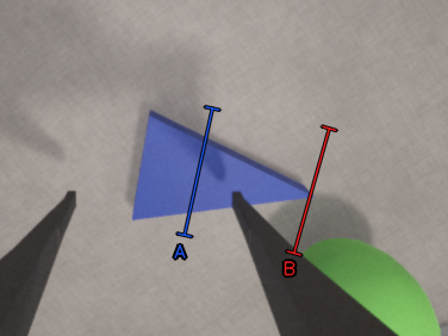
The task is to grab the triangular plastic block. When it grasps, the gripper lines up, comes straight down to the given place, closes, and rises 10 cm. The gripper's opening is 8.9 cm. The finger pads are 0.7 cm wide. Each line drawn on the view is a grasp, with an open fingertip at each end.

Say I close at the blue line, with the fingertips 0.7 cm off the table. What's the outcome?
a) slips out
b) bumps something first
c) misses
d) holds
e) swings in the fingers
d
